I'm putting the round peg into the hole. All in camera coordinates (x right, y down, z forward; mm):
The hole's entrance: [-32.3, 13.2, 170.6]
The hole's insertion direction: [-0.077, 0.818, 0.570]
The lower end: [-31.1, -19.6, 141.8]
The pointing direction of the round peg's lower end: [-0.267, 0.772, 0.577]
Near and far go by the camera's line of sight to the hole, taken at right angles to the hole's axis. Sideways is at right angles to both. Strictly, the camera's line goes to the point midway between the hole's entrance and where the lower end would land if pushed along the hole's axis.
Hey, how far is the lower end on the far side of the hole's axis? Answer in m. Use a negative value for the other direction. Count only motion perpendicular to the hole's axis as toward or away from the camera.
-0.0043
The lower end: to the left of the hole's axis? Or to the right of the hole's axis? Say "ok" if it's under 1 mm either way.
left
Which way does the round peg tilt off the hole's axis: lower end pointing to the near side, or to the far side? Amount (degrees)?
far side, 3.9°
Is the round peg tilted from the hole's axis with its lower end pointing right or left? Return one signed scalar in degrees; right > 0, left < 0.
-10.5
